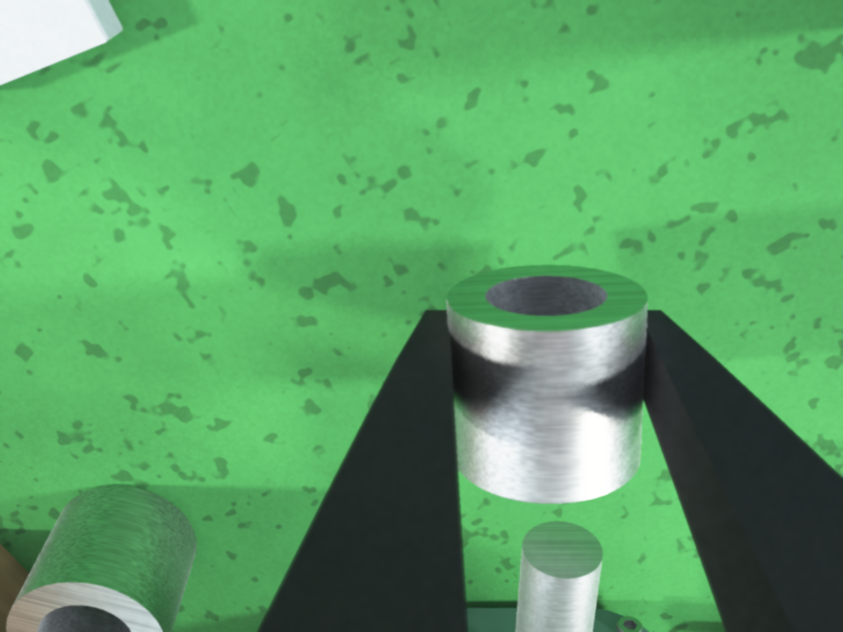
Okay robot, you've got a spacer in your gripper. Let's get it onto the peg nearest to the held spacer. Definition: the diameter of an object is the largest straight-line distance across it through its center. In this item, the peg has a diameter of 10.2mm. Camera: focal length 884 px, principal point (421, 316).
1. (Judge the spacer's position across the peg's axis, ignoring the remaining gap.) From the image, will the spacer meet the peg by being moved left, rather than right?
No

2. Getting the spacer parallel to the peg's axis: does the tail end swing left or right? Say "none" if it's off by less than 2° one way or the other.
Right

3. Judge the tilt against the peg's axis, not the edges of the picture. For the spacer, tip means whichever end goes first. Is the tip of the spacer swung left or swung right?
It's swung right.

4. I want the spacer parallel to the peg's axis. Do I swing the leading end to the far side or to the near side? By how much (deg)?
8° to the far side

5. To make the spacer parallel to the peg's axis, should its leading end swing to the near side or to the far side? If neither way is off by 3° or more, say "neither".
Far side
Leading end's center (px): (545, 454)
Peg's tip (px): (562, 548)
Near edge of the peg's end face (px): (559, 578)
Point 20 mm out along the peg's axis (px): (575, 421)
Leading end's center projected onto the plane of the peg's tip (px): (537, 547)
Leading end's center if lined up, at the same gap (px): (572, 455)
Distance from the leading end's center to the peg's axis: 3.2 mm
